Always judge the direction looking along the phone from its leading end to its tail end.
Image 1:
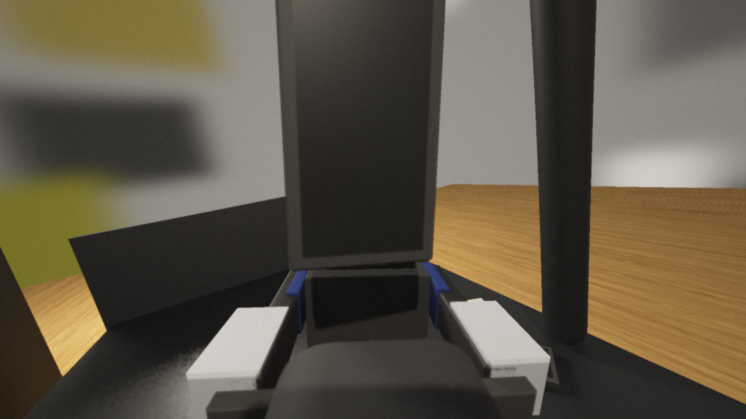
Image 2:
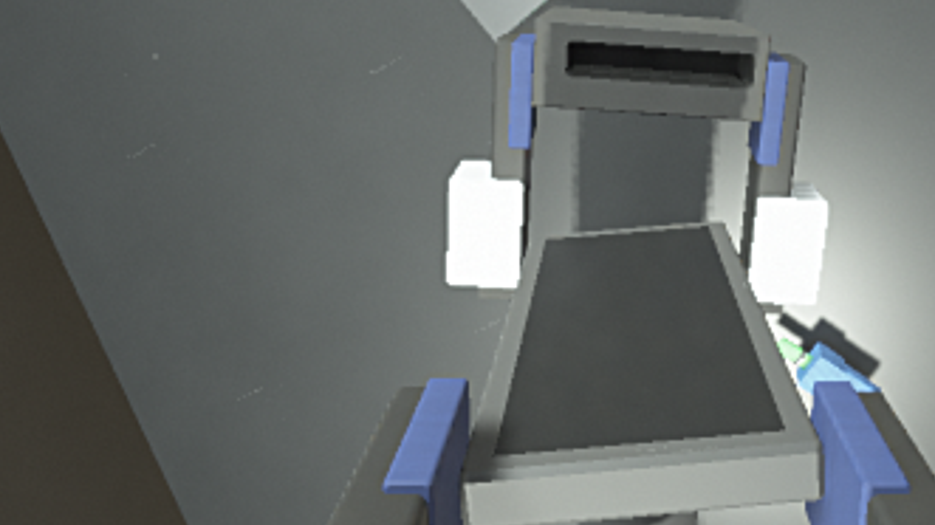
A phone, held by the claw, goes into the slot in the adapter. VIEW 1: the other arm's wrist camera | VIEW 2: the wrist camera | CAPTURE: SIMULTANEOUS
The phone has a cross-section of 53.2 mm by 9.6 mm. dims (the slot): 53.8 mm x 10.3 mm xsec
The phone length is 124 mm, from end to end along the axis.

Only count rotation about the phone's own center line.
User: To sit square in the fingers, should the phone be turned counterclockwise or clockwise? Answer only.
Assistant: Counterclockwise
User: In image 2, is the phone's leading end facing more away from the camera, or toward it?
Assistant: Away
